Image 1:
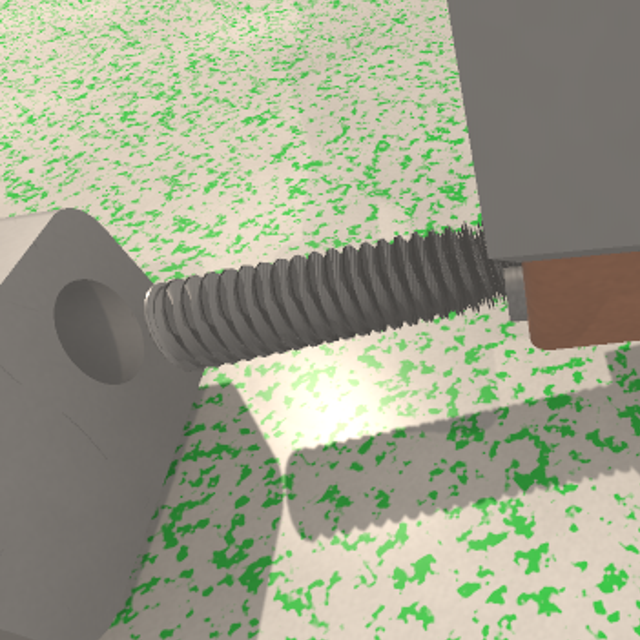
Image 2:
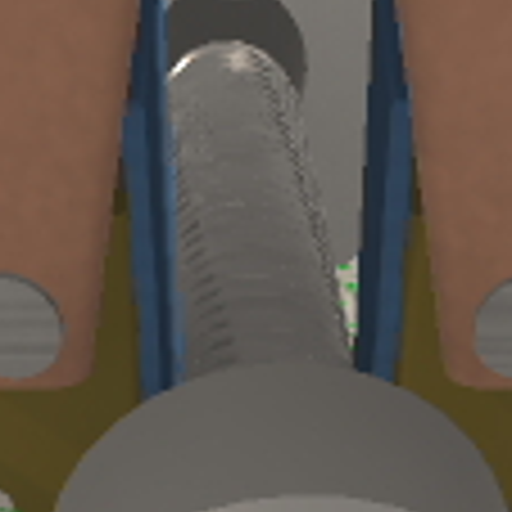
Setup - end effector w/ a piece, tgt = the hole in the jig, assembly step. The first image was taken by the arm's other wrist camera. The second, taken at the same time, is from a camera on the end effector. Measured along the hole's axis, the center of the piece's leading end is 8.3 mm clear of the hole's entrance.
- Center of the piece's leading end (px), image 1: (175, 328)
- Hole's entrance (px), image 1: (103, 332)
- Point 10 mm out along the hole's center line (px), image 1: (182, 319)
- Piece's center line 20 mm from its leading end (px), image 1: (331, 296)
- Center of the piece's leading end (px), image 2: (227, 120)
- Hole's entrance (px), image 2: (227, 69)
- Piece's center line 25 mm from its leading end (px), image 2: (241, 248)
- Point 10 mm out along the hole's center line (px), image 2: (225, 111)
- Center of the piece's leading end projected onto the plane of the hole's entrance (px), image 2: (229, 84)
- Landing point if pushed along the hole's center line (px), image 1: (110, 338)
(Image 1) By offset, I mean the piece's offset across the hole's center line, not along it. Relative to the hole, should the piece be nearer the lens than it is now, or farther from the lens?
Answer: Nearer
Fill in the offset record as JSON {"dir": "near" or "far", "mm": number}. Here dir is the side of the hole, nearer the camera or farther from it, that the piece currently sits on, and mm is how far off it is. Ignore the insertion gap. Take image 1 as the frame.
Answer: {"dir": "far", "mm": 0.8}
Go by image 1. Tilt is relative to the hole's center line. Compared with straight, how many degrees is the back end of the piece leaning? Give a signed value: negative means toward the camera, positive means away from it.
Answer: +2°
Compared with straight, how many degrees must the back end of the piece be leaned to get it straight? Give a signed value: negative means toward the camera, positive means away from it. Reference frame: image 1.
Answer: -2°
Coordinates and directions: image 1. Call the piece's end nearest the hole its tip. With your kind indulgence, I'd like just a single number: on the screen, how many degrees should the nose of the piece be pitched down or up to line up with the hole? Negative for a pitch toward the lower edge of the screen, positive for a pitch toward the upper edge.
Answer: +2°
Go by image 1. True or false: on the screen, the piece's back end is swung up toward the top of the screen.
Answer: True
